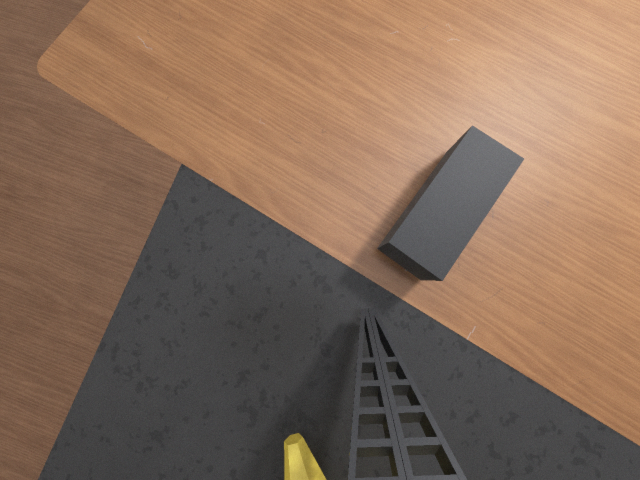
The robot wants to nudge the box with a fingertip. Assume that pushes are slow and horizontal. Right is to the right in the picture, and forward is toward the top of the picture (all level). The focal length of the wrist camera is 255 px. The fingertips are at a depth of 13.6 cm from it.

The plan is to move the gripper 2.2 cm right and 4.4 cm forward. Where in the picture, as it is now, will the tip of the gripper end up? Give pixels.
(404, 232)

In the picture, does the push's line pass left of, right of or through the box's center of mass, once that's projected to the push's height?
Left of it

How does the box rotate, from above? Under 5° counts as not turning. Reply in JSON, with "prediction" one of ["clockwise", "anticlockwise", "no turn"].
{"prediction": "clockwise"}

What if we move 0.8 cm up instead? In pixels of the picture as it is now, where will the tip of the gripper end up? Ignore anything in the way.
(370, 315)

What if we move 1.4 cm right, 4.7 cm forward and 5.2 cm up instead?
(428, 198)
